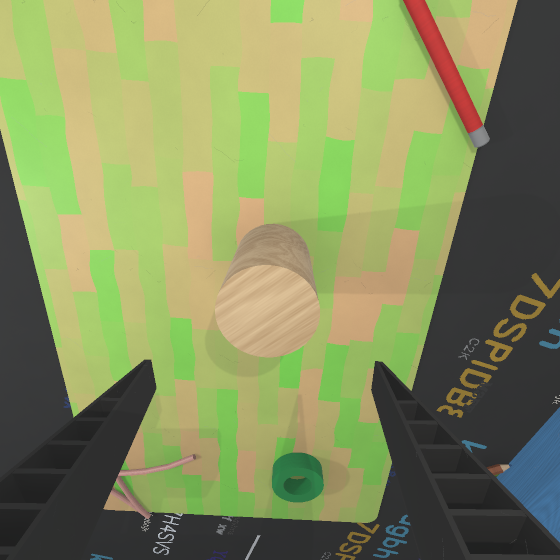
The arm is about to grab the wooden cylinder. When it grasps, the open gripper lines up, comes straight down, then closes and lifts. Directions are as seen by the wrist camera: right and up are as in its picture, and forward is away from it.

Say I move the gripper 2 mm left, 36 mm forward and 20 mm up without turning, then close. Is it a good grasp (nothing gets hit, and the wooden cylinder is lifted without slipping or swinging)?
No

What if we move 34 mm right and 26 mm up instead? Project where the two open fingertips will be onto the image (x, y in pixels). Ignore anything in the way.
[228, 318] and [447, 320]

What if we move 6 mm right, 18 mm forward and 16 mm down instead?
[178, 395] and [374, 396]

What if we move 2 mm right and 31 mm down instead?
[158, 440] and [377, 443]

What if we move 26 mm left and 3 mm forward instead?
[100, 372] and [314, 374]
